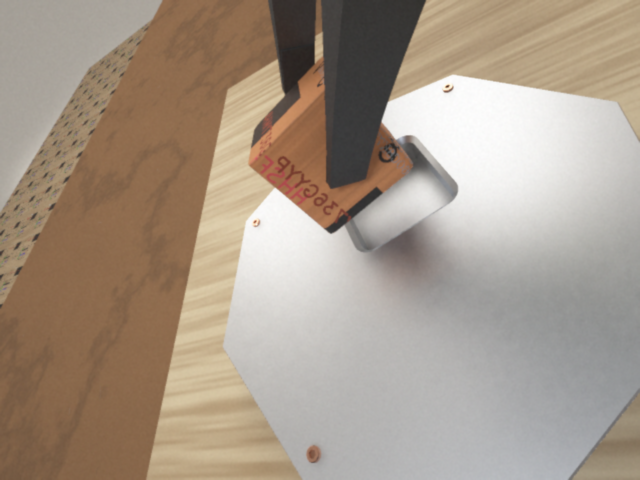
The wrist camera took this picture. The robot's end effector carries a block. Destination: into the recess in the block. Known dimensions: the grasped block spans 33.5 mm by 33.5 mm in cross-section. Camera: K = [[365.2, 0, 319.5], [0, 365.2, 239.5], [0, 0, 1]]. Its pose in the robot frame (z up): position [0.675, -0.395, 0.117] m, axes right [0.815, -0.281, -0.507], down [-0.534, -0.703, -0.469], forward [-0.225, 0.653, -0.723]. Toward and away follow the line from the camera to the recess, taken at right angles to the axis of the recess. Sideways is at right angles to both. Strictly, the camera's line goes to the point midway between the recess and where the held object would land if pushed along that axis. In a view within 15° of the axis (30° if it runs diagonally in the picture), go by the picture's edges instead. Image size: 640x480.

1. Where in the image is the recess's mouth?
(387,190)
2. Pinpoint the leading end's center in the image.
(360,179)
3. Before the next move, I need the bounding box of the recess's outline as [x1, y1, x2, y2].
[331, 135, 457, 251]
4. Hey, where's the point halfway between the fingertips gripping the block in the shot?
(319,132)
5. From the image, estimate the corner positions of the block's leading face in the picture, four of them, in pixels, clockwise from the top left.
(320,188), (387,128), (416,166), (329,237)
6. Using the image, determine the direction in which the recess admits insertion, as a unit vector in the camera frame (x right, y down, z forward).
[0.51, 0.47, 0.72]
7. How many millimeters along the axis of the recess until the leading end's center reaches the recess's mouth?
13.5 mm
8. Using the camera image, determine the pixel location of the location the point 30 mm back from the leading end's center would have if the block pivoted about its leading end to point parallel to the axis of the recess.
(314,116)
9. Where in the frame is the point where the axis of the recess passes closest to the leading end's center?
(372,167)
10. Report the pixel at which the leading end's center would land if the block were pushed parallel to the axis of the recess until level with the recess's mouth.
(376,201)
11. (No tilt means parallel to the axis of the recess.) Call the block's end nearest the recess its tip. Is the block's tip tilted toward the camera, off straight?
Yes.
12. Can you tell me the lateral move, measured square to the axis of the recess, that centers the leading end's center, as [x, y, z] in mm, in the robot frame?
[5.4, 1.7, 0.0]
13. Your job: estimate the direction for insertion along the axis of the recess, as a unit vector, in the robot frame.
[0.00, 0.00, -1.00]
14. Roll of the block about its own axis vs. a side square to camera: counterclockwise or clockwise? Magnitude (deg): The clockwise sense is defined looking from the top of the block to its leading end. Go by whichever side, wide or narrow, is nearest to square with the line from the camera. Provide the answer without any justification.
Clockwise, 10°
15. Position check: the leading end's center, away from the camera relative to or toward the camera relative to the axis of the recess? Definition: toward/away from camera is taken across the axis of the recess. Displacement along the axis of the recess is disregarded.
Toward
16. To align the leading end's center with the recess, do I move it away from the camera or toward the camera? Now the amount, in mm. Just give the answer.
Away, 1.6 mm
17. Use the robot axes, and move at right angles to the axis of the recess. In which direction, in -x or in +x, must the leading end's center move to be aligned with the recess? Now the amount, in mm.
+x, 5.4 mm
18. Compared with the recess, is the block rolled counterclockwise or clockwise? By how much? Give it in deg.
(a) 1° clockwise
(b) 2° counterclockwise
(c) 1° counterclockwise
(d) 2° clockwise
d
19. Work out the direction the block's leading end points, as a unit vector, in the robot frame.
[0.15, -0.28, -0.95]
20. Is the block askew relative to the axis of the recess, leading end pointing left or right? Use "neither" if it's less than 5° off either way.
Right
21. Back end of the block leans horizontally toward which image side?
Left
